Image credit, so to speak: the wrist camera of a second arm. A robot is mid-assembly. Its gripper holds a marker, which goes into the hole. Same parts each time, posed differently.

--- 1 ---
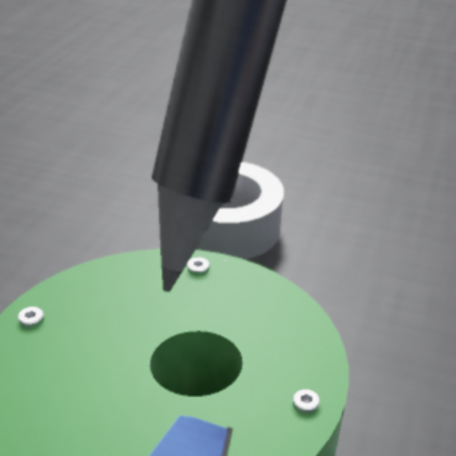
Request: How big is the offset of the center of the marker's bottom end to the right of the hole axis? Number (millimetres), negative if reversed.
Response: -5.1
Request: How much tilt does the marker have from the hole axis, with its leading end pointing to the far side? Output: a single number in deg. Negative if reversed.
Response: -19.8
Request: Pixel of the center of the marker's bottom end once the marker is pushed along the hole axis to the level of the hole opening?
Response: [173, 376]

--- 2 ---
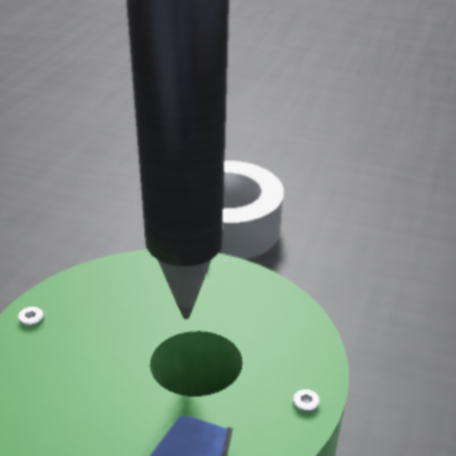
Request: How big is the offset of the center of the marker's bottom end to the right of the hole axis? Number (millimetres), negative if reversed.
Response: -1.7
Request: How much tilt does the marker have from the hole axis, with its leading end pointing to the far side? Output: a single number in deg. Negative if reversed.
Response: 2.0
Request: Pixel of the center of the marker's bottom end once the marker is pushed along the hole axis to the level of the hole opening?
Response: [188, 352]

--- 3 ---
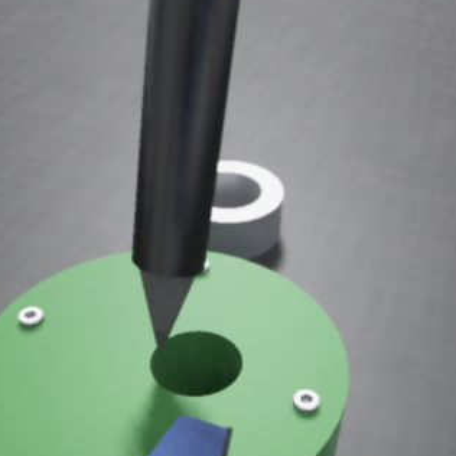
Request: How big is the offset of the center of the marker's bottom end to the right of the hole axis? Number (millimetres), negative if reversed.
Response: -7.5
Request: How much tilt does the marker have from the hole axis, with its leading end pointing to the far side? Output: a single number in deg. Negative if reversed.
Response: -13.4
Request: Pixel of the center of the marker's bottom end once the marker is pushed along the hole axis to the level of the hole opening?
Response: [161, 361]

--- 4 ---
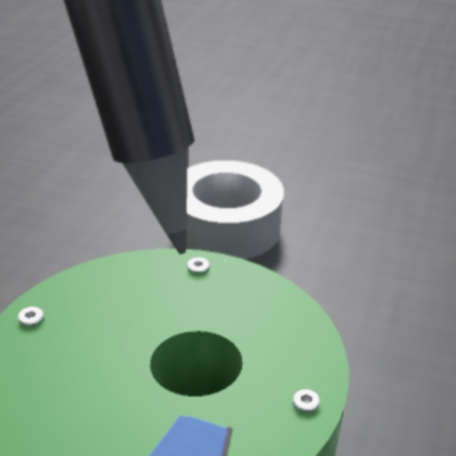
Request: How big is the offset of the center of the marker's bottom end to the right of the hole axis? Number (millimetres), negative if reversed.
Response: -1.7
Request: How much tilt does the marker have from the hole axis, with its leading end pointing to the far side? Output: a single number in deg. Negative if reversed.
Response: -14.3
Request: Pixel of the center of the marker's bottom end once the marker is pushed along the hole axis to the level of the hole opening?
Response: [188, 359]

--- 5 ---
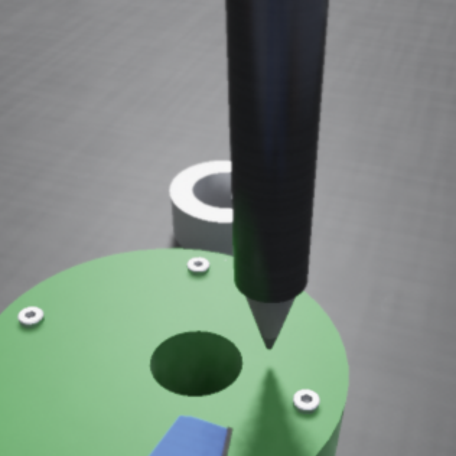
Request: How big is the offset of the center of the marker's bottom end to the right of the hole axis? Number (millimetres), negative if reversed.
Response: 15.8
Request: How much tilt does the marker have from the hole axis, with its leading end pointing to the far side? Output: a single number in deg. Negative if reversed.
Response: 1.9
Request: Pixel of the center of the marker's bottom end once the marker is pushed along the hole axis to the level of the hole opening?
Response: [268, 358]

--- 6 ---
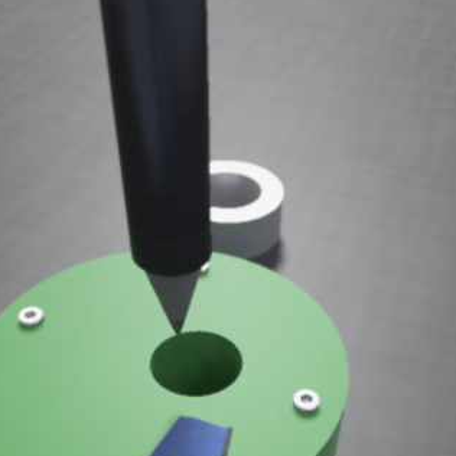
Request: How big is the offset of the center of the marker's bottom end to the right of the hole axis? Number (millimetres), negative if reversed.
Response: -3.5
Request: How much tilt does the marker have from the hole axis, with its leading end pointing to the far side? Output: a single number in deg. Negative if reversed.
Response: 0.0
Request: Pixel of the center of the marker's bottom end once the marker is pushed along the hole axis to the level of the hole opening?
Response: [180, 372]

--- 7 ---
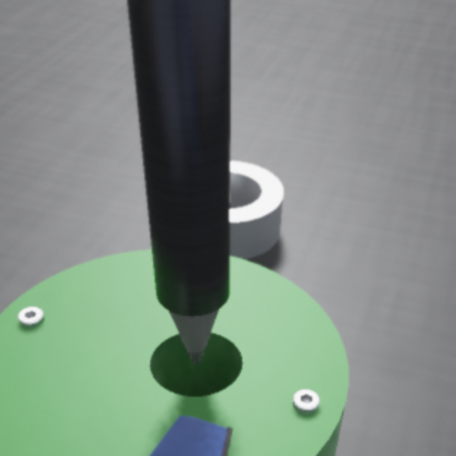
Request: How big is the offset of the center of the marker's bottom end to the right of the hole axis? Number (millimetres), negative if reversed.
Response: 0.0
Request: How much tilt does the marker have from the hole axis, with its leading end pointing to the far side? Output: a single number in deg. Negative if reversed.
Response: 0.0
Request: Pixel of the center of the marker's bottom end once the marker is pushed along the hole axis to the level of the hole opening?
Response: [196, 362]

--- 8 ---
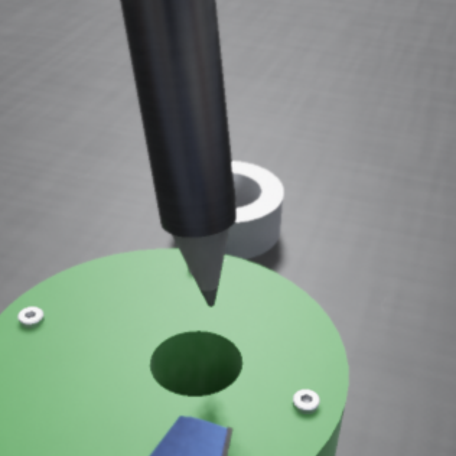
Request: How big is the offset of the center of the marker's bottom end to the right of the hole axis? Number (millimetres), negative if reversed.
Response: 3.6
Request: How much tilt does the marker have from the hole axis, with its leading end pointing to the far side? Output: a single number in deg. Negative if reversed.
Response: -7.0
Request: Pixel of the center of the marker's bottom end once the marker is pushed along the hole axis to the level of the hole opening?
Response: [212, 352]
